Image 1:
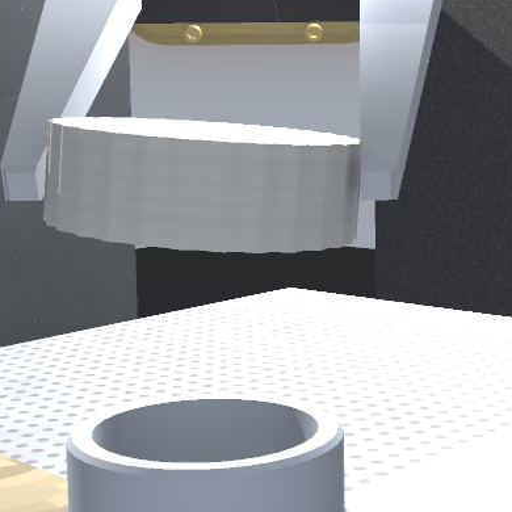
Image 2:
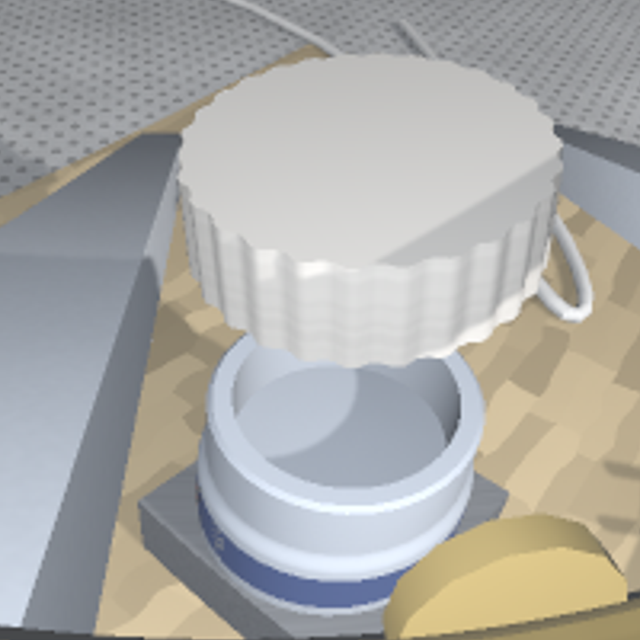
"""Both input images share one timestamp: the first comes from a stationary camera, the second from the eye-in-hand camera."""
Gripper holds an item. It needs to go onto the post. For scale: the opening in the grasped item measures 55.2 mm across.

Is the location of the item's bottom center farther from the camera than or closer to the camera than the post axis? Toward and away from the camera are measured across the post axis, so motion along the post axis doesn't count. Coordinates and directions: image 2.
Farther
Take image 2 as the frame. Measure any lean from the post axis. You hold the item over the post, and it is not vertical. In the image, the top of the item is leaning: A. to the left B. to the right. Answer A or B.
A
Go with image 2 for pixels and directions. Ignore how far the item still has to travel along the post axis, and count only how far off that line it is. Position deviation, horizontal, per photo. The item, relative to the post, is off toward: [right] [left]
Left
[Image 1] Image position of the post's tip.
[205, 428]
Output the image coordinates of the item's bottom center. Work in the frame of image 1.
[201, 226]
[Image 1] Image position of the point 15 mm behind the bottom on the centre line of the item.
[206, 150]
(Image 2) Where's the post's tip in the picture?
[347, 395]
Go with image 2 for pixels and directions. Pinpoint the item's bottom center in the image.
[368, 234]
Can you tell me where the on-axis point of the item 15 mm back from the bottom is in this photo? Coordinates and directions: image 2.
[369, 160]
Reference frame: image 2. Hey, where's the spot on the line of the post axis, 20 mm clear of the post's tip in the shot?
[359, 326]
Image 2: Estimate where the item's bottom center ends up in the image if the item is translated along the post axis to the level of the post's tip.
[345, 390]
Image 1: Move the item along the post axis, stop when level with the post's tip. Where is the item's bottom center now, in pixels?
[206, 430]
